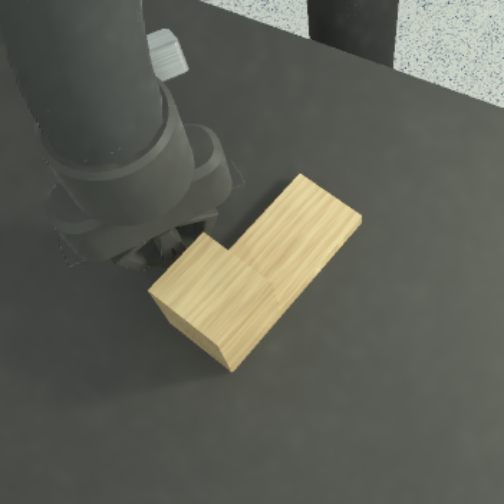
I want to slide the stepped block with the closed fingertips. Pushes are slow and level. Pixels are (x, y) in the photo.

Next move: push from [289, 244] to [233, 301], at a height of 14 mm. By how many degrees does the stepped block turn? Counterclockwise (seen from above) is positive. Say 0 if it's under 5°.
0
